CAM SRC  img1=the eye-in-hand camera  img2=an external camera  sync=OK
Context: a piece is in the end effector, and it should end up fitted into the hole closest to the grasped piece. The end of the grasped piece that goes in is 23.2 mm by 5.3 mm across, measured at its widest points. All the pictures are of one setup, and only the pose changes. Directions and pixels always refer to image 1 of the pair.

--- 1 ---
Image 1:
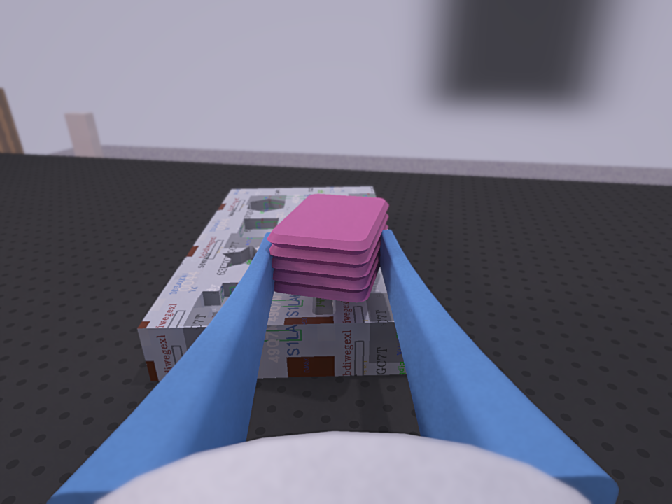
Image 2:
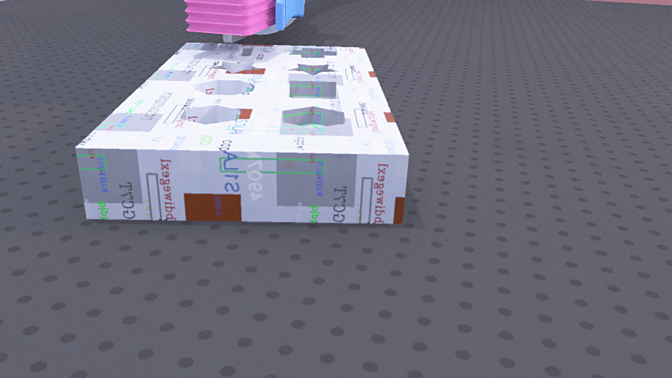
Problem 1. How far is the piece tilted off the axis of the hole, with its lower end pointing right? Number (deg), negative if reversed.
-0.2
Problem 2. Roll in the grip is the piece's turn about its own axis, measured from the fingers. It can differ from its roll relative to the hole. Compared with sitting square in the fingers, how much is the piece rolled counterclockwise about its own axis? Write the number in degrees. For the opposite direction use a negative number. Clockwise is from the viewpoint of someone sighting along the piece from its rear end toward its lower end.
-16.1
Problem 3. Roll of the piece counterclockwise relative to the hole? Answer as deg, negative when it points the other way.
-16.1
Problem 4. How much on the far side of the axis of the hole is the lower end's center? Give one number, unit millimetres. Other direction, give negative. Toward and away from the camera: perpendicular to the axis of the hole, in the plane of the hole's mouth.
1
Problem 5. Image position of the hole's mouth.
(324, 296)

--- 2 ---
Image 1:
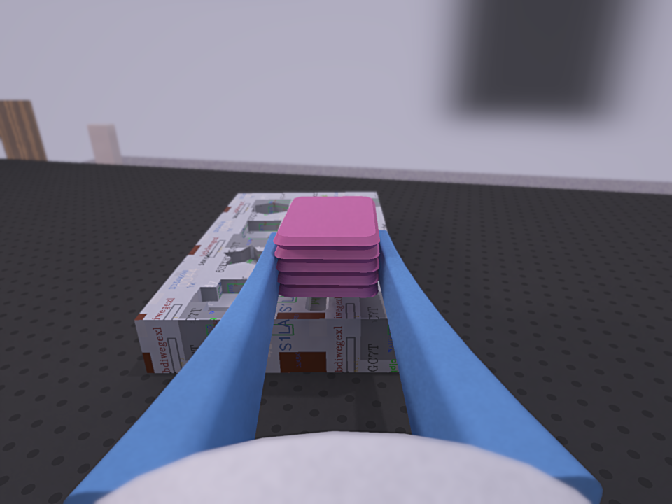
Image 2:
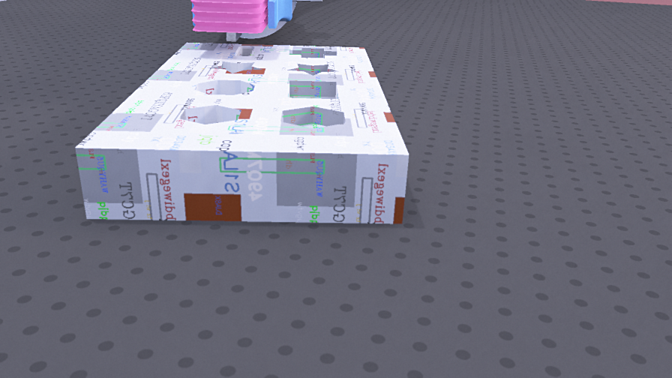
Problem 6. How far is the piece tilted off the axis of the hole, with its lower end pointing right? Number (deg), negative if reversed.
0.0
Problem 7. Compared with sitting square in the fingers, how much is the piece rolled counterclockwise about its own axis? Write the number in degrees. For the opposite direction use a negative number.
-4.0
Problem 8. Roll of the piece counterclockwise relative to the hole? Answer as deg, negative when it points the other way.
-1.9
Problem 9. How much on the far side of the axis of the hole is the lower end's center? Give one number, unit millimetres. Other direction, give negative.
-2
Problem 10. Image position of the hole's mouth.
(318, 293)

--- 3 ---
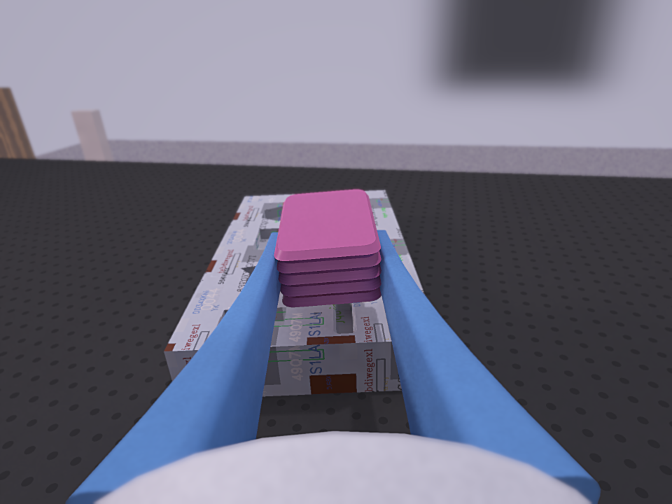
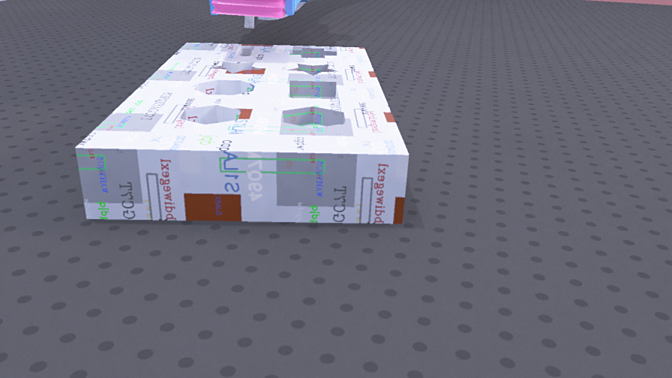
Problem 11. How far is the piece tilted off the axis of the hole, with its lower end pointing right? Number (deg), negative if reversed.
2.0
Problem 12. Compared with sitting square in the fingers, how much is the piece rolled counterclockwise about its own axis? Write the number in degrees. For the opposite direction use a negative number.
0.2
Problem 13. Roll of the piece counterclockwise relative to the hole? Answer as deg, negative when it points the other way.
0.5
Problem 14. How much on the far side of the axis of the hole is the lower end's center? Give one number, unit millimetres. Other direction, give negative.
4
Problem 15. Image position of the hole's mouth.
(344, 313)

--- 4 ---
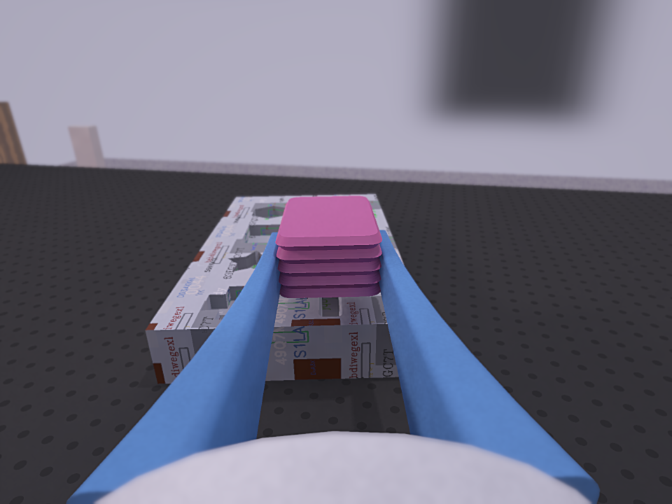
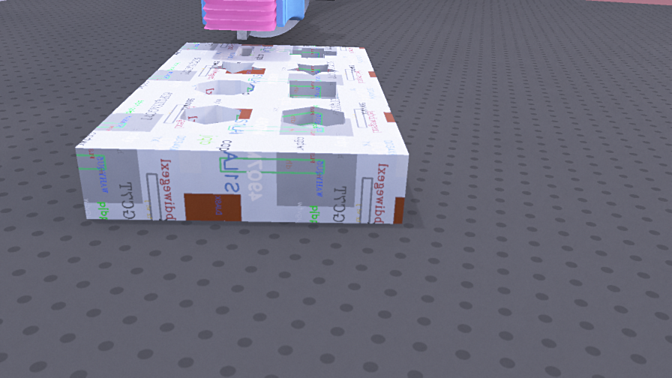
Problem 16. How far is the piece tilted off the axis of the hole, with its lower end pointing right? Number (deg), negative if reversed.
0.0
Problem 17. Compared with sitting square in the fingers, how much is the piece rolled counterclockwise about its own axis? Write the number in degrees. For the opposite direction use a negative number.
0.0
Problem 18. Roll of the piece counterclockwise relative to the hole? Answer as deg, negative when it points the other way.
0.0
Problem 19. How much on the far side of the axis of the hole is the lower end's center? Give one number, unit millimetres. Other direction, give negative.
0
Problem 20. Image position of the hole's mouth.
(330, 299)

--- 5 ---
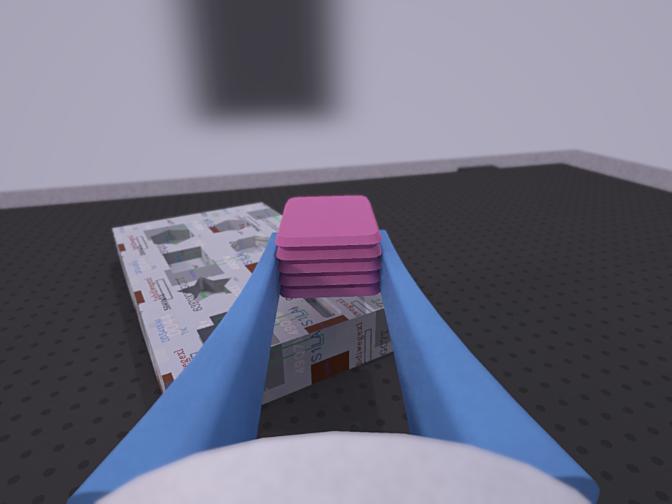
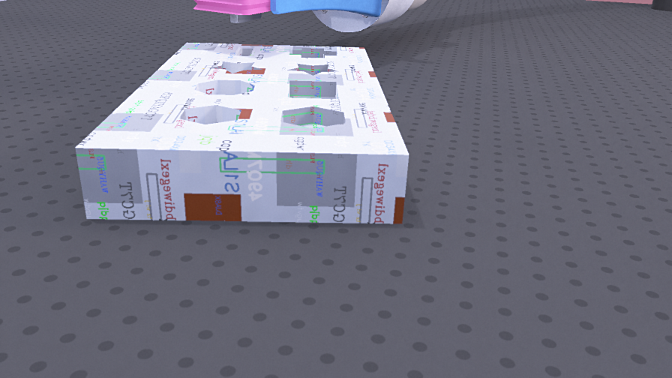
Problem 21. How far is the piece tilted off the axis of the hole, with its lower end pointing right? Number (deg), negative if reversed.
0.4
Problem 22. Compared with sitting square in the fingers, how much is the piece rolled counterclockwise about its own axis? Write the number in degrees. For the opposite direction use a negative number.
0.0
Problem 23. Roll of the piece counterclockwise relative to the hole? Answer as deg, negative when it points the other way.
-29.5
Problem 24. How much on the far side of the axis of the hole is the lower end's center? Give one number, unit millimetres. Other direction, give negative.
-10
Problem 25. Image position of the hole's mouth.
(318, 301)

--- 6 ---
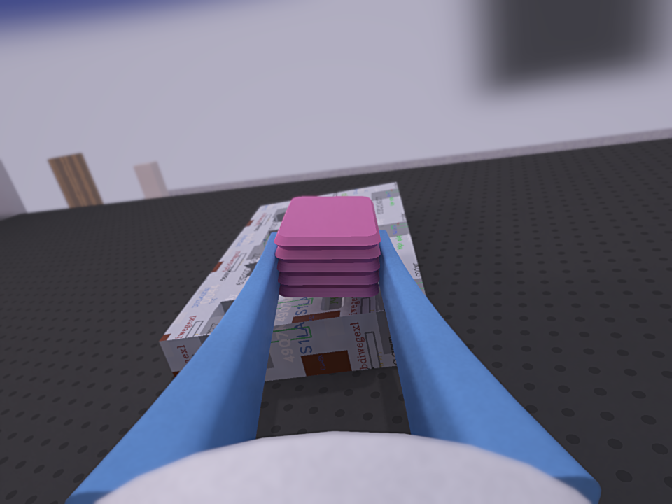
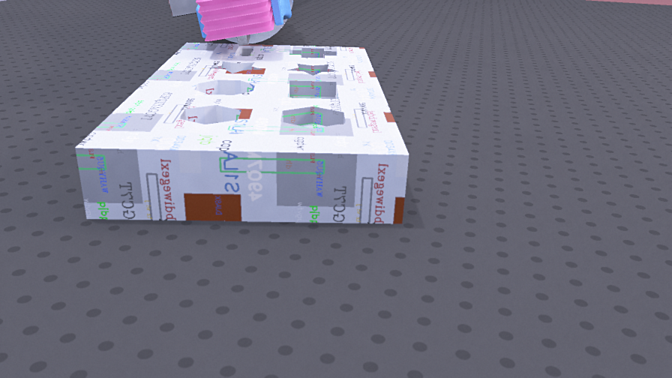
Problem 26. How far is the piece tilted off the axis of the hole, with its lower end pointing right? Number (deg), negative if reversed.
-10.3
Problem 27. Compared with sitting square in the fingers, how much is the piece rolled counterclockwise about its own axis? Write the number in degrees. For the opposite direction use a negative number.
-2.6
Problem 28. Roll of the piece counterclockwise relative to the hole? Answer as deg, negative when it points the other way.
2.5
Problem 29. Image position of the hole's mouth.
(334, 292)
